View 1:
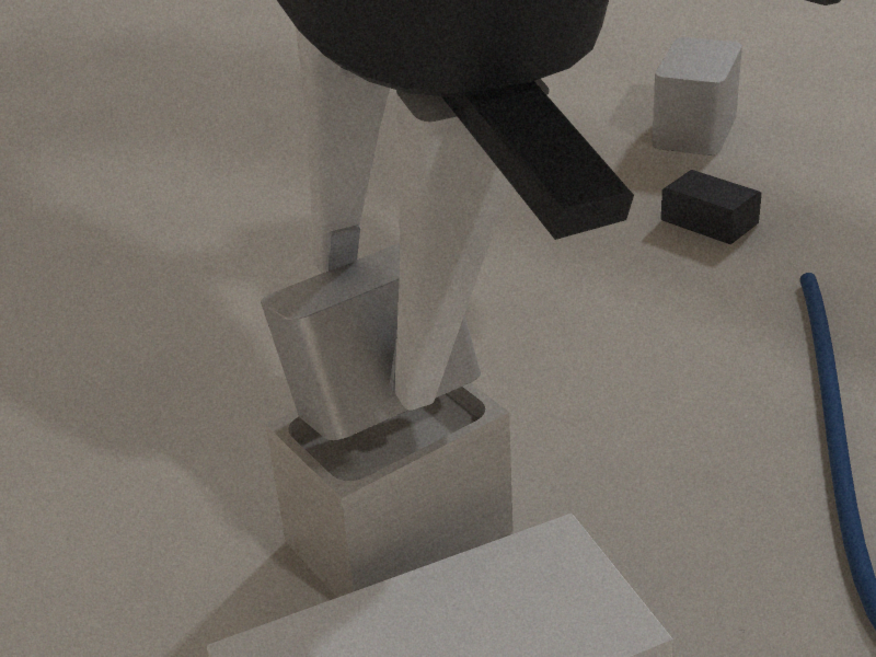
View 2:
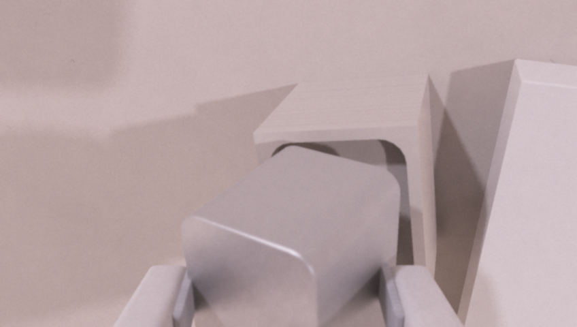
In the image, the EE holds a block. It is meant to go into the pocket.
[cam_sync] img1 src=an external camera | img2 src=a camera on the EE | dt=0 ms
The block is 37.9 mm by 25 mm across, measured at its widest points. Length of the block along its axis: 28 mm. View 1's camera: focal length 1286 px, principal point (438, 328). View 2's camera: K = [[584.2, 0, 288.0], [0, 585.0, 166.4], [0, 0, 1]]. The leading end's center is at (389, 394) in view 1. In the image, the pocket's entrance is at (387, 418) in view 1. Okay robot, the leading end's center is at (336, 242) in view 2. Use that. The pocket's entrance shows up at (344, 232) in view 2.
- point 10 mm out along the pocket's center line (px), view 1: (383, 382)
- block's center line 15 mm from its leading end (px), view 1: (370, 333)
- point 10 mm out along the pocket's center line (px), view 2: (334, 258)
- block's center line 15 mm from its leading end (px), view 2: (295, 285)
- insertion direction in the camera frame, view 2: [0.27, -0.40, 0.88]
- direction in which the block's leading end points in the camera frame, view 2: [0.55, -0.41, 0.73]
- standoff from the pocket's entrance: 6.0 mm
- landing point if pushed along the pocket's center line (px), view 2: (342, 227)
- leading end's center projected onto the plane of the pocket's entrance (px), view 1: (391, 415)
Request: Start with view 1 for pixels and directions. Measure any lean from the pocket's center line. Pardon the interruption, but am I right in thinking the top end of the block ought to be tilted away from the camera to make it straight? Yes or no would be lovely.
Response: No
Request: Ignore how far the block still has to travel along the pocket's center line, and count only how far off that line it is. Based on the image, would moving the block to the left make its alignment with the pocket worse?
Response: No
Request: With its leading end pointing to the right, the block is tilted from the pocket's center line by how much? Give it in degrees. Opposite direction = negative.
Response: 11
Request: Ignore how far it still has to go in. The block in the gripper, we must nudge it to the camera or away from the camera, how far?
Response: To the camera, 0.8 mm.
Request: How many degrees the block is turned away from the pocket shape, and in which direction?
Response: 8° clockwise
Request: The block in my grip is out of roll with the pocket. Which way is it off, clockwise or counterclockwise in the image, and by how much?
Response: Clockwise, by 8°.
